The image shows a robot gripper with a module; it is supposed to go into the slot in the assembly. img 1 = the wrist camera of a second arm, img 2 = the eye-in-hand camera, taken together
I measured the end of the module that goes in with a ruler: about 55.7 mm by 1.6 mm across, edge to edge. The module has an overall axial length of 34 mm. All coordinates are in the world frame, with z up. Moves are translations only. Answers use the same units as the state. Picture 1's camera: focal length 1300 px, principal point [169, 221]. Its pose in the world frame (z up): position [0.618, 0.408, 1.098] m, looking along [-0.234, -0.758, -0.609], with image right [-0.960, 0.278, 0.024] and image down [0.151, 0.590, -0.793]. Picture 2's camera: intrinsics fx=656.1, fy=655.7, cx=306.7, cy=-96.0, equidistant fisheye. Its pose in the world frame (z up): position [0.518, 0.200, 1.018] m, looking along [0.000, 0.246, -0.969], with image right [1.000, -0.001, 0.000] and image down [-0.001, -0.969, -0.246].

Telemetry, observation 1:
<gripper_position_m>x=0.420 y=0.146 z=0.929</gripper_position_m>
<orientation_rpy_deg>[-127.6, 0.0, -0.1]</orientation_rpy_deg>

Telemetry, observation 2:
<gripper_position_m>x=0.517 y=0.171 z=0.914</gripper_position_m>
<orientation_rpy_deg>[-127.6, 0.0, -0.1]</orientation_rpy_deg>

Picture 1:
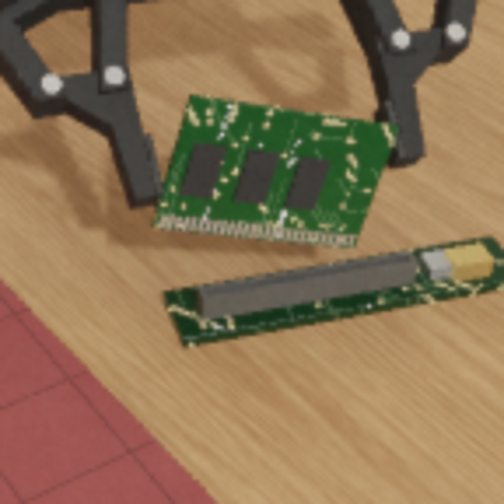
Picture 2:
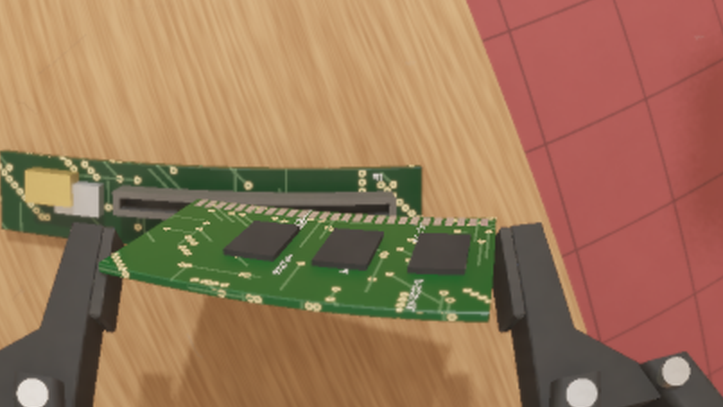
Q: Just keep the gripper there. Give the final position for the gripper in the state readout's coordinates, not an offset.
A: x=0.517 y=0.171 z=0.914
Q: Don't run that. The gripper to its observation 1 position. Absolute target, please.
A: x=0.420 y=0.146 z=0.929
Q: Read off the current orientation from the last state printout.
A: [-127.6, 0.0, -0.1]
